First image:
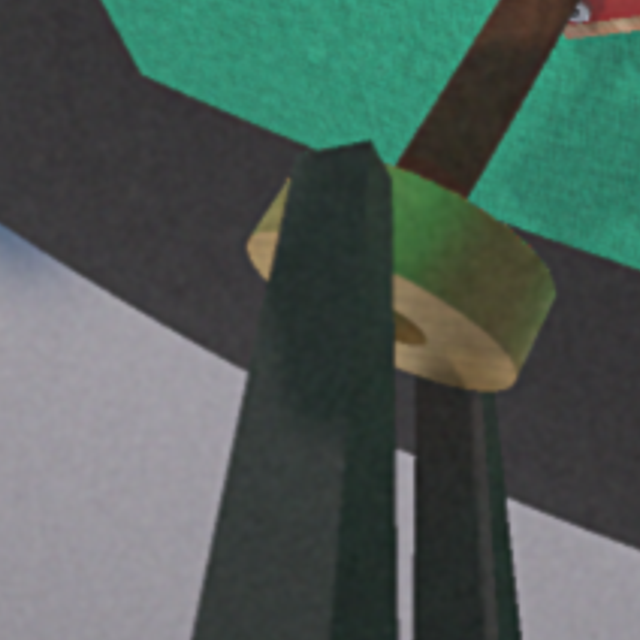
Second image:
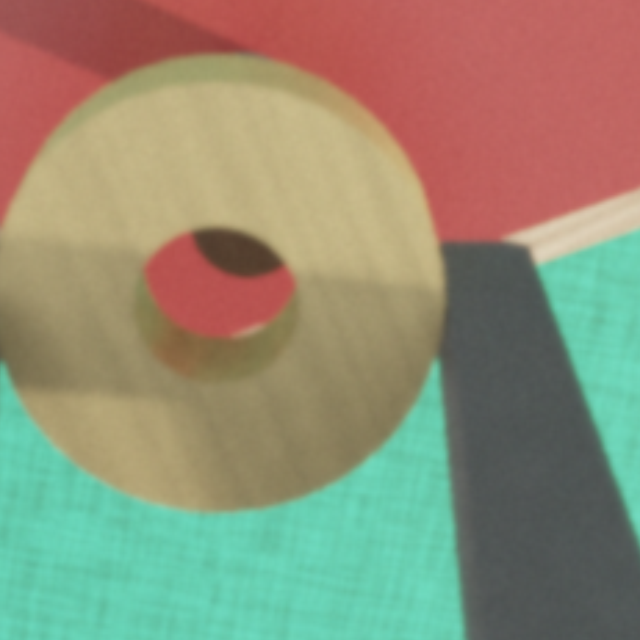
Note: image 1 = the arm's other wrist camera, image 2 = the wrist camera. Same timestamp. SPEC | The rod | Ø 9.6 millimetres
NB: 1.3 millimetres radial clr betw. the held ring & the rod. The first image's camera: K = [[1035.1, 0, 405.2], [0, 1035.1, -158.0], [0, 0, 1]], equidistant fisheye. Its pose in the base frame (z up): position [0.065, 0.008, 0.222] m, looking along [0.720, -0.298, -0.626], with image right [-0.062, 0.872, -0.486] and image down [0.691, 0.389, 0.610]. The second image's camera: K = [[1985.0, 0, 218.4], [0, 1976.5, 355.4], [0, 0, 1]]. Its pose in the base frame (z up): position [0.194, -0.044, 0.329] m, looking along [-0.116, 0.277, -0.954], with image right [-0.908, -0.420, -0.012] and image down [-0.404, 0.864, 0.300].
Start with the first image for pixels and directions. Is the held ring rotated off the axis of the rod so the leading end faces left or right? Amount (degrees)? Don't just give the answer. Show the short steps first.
Leading end at (421, 239)
10 mm back along its center line: (381, 311)
If it were straight, that would be at (378, 309)
The difference has a component of 3.5 px right
At about 8.95 px/mm, that's 3.5 / 8.95 = 0.4 mm
Its back end leans asin(0.4 / 10) = 2° that way, so its leading end points left
So: left, 2°
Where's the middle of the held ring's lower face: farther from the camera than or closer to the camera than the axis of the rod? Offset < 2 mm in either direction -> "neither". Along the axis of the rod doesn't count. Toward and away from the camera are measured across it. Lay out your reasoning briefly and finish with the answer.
The first image: leading end at (421, 239), rod at (431, 181)
The second image: leading end at (221, 263), rod at (248, 222)
Let g be the gap along the axis, d the offset away from the first image's camera, and s the offset to the right in the first image
s ≈ 2.6 mm
In the first image it looks 6.5 mm out along the axis: 0.91 g + 0.41 d = 6.5
In the second image it looks -2.1 mm across the axis (right is positive): -0.83 d - 0.55 s = -2.1
Solving: g = 6.8 mm, d = 0.8 mm
So: neither
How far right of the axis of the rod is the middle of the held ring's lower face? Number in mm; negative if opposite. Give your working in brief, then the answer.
Leading end at (421, 239), rod at (431, 181)
Gap along the axis ≈ 6.7 mm
Pushed straight on, it lands at (449, 195)
Its miss has a component of 22.0 px right
Scale that way ≈ 8.43 px/mm
Offset = 22.0 / 8.43 = 2.6 mm
So: 2.6
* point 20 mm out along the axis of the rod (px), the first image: (344, 319)
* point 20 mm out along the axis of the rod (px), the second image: (248, 287)
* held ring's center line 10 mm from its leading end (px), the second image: (217, 302)
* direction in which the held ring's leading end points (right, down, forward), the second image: [0.03, -0.33, 0.94]
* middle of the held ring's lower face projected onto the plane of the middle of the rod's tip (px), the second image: (222, 242)
